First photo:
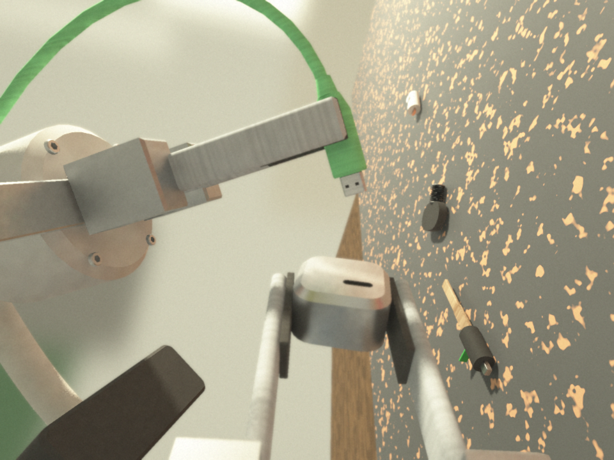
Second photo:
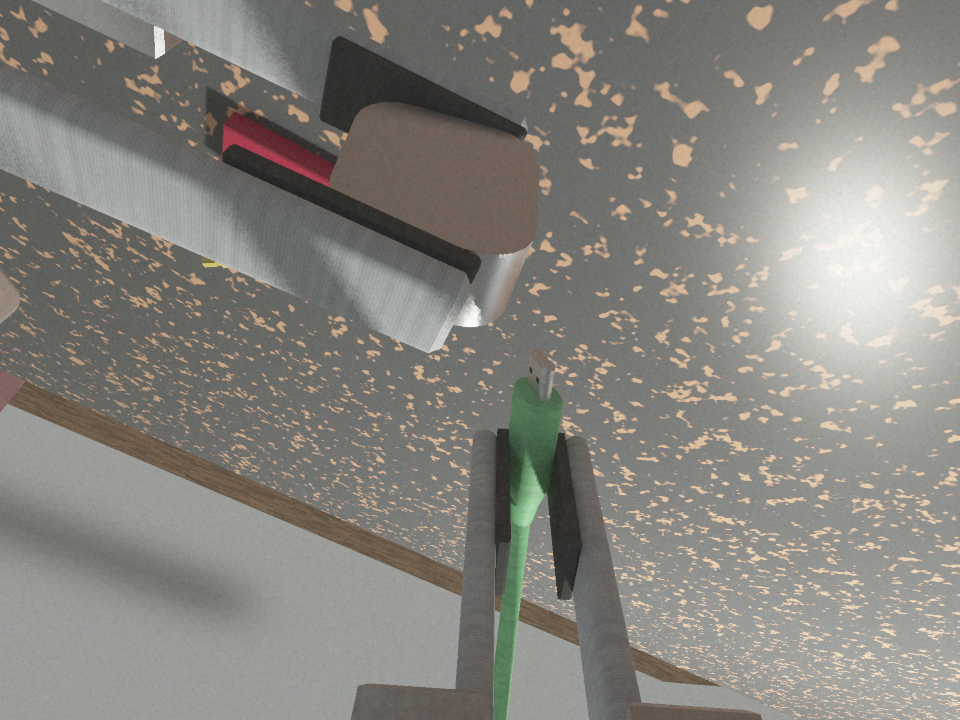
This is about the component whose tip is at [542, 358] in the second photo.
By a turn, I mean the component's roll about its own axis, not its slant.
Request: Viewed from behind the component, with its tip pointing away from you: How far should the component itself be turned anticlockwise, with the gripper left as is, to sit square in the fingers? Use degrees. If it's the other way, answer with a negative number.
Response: 18
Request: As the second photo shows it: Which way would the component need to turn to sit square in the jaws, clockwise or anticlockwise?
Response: clockwise
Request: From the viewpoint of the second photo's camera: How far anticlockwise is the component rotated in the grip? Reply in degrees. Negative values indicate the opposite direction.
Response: 18
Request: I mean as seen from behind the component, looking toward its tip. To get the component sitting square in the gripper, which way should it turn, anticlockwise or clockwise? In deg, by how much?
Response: 18° anticlockwise
